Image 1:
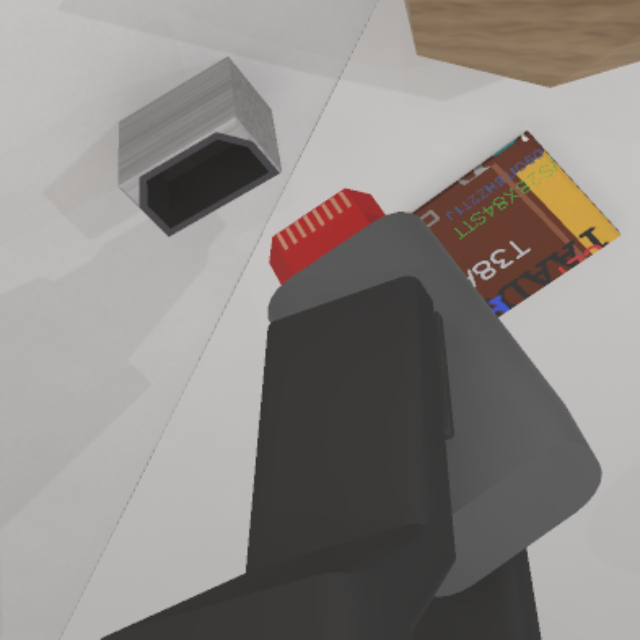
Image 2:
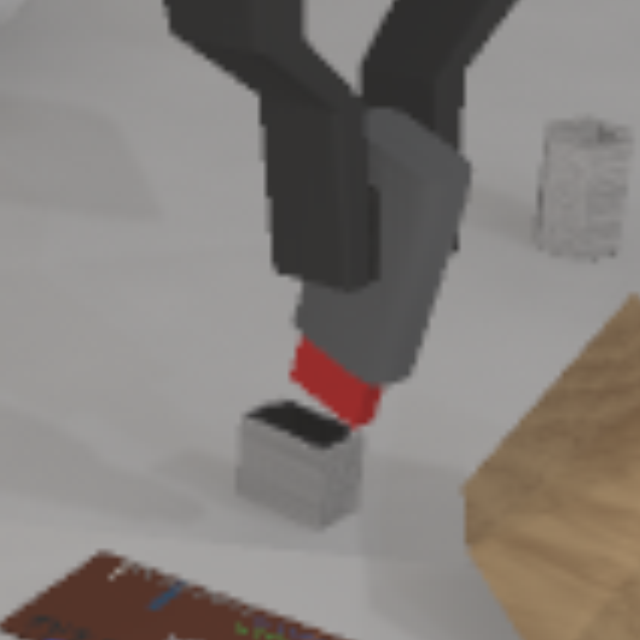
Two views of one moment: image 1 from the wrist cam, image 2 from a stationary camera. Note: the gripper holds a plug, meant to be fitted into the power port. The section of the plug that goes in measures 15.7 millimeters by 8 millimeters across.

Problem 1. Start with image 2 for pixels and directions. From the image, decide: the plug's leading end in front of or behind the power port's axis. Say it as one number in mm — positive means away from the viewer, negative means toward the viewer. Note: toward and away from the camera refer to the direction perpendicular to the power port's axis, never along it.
-13.8
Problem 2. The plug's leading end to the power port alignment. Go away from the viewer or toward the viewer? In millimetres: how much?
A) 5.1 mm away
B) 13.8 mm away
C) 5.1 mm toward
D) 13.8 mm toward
B
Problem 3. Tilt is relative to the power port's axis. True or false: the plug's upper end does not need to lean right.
true
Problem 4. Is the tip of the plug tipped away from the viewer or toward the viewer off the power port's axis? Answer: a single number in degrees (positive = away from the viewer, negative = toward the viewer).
+10
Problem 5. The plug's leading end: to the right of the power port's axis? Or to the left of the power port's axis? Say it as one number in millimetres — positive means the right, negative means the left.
+5.5
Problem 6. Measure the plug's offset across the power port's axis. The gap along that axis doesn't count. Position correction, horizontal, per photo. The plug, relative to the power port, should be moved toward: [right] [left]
Left
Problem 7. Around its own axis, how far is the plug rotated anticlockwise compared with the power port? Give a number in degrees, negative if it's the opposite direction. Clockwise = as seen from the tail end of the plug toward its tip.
-5
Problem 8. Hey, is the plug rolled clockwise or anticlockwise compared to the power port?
Clockwise
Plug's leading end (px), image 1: (322, 231)
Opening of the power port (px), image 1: (201, 180)
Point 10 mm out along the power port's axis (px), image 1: (204, 227)
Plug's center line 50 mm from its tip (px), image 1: (500, 512)
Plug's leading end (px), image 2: (337, 397)
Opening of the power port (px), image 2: (303, 423)
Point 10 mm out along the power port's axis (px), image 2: (307, 372)
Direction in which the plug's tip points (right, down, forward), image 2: [-0.26, 0.72, 0.64]
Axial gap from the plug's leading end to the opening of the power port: 12.6 mm
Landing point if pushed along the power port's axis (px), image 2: (331, 462)
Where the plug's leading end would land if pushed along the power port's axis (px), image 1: (310, 173)
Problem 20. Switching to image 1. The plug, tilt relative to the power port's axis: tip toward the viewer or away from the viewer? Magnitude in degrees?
Away, 4°
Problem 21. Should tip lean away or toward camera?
toward
